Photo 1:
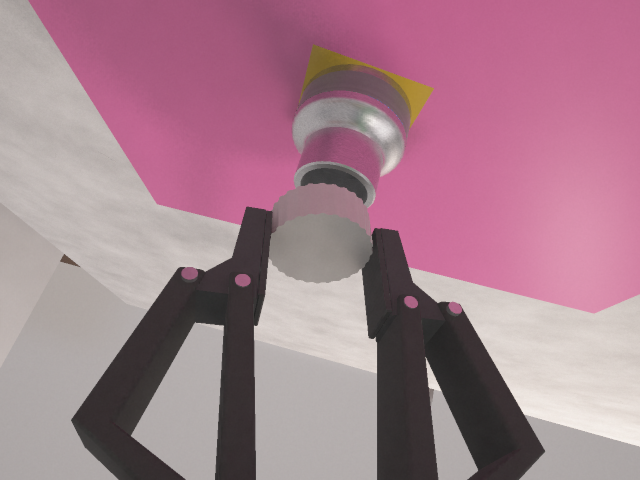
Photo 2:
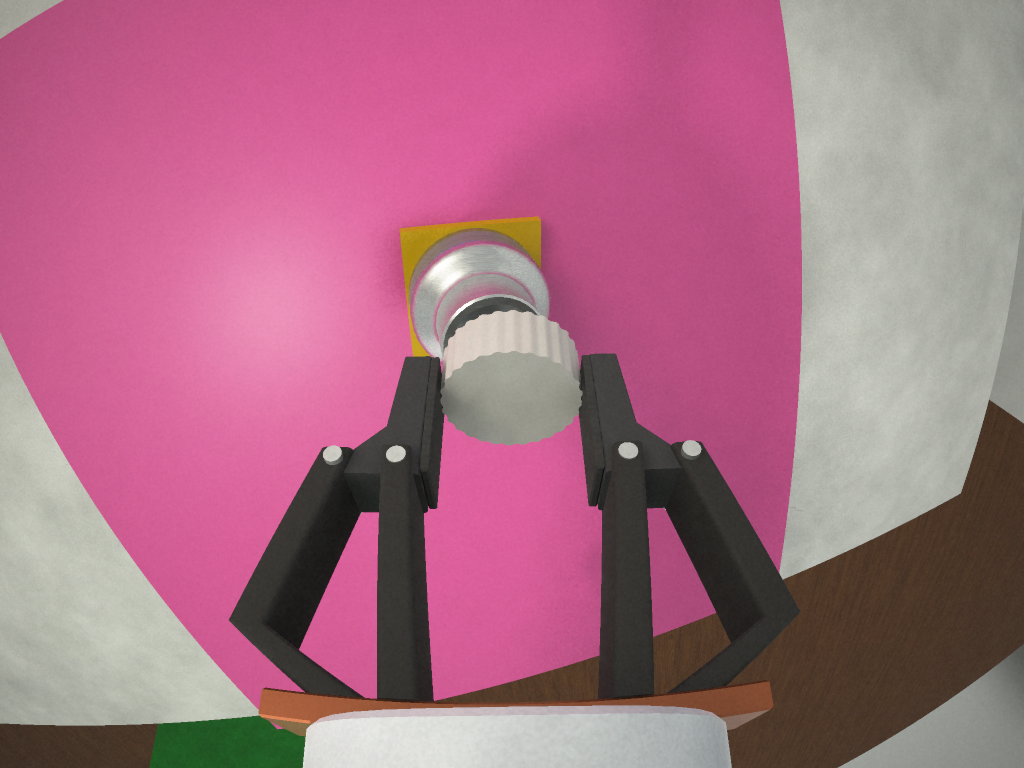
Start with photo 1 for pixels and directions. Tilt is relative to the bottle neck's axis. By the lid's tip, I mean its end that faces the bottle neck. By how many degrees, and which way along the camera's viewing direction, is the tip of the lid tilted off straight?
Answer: 15° away from the camera
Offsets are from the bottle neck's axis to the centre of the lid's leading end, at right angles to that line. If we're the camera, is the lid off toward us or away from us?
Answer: away from us
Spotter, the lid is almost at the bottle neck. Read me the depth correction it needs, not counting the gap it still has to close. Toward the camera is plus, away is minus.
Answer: +2 mm
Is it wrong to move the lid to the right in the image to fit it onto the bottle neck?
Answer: No
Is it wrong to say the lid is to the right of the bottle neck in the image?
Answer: Yes
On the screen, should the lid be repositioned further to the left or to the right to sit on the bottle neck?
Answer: It should be repositioned further to the right.
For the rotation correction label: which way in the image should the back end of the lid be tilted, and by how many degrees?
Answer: Left, 12°
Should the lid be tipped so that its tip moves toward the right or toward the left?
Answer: Its tip should move toward the right.
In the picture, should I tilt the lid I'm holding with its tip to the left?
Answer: No
